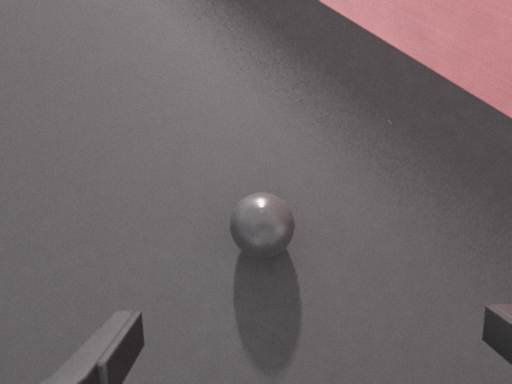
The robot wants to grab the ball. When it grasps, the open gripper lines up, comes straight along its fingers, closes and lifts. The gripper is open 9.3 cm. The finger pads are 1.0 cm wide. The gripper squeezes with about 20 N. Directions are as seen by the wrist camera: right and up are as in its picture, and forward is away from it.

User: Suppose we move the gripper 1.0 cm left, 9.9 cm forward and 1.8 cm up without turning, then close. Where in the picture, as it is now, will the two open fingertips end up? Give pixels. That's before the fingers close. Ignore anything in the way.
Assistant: (187, 224) and (341, 221)

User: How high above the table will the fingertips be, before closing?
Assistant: 2.4 cm

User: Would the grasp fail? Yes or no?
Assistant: No
